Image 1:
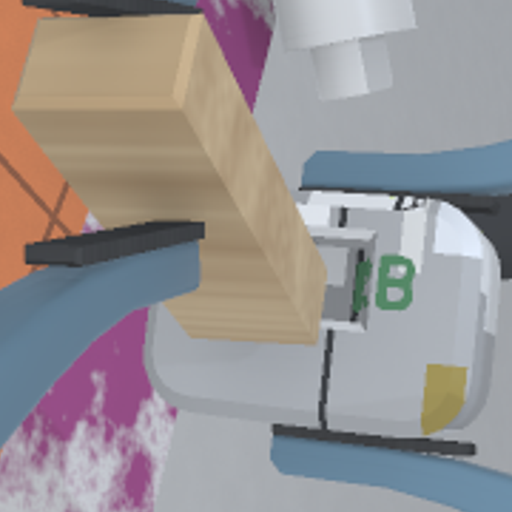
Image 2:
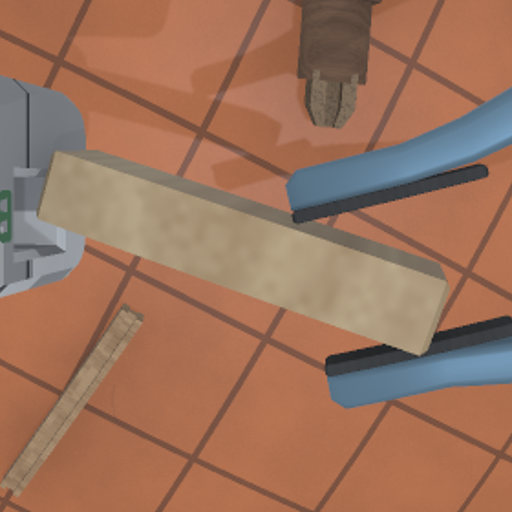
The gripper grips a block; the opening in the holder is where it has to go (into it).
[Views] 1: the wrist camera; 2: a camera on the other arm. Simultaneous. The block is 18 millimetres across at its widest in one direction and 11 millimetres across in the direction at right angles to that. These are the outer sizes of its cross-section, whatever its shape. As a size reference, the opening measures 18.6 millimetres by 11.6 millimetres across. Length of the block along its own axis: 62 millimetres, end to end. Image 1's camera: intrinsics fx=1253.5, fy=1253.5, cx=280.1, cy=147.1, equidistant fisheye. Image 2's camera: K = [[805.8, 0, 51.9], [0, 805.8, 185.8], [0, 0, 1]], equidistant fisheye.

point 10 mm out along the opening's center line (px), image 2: (101, 213)
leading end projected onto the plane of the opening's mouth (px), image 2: (52, 181)
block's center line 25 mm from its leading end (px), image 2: (207, 230)
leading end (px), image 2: (64, 181)
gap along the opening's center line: 2.2 mm
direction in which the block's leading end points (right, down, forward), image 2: [-0.88, -0.30, 0.38]
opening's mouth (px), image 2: (42, 213)
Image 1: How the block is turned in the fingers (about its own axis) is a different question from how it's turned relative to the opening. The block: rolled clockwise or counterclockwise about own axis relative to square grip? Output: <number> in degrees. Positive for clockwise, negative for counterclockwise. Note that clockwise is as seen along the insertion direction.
0.9
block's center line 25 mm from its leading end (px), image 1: (209, 227)
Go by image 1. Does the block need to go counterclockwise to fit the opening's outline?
No
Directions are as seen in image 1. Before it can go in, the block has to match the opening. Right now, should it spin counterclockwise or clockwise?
clockwise
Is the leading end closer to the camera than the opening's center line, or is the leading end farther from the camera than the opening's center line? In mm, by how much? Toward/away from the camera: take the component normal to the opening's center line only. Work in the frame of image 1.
2.8 mm farther
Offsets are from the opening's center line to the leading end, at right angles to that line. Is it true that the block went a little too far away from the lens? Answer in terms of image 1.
Yes
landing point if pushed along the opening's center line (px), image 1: (265, 308)
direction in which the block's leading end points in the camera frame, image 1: [0.23, 0.50, 0.84]
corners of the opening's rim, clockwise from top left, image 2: (17, 176), (63, 177), (63, 245), (17, 253)
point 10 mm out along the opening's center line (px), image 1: (276, 266)
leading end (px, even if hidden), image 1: (260, 307)
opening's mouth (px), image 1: (298, 275)
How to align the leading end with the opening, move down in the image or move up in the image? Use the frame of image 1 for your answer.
up
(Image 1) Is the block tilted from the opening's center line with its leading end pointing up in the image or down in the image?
down
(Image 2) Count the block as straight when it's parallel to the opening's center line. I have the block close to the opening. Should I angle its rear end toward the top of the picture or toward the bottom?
Top
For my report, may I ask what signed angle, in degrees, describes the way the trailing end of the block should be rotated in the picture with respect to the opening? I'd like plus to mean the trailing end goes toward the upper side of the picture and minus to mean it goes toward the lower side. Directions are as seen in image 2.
+17.7°
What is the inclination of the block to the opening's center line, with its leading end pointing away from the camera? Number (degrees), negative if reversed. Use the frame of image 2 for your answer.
0.5
